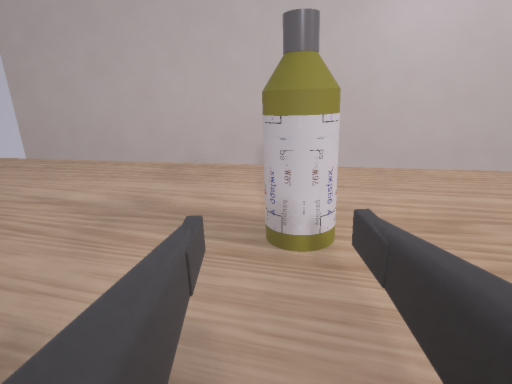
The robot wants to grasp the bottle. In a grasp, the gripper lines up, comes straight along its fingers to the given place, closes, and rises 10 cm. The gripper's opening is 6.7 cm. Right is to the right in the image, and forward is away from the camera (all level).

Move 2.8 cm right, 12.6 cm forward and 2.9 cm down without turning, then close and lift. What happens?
It's held firmly, and lifts cleanly.
